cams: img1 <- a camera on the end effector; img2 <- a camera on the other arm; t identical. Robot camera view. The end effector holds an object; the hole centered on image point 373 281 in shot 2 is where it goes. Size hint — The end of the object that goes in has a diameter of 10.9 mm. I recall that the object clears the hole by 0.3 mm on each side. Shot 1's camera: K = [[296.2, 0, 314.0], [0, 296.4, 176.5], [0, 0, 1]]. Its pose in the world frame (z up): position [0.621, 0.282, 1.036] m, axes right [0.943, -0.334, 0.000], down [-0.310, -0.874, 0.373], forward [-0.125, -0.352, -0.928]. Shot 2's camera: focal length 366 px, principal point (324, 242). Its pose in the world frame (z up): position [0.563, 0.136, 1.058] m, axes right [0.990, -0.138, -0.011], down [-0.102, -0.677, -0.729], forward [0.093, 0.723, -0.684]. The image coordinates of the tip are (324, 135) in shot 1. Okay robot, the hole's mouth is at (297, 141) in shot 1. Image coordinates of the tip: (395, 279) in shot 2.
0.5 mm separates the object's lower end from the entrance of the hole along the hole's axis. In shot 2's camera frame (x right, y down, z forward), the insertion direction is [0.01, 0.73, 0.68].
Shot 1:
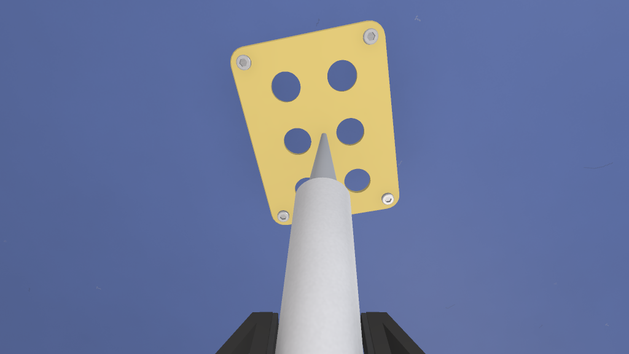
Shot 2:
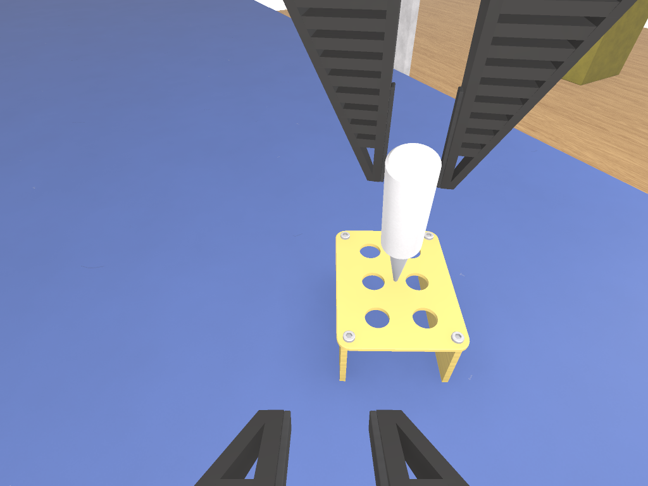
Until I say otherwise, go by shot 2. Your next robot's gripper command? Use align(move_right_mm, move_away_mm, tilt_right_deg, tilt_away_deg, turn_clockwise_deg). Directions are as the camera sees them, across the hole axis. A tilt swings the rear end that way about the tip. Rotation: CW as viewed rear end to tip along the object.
align(-10.9, -3.2, 2, 17, 0)
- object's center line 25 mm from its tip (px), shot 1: (323, 172)
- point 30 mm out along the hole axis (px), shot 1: (292, 166)
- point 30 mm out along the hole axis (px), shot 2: (378, 237)
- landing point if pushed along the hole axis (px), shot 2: (395, 280)
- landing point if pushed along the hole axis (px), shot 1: (324, 134)
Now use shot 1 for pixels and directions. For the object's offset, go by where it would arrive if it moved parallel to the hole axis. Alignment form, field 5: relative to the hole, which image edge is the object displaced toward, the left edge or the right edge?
Right edge
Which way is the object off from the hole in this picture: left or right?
right
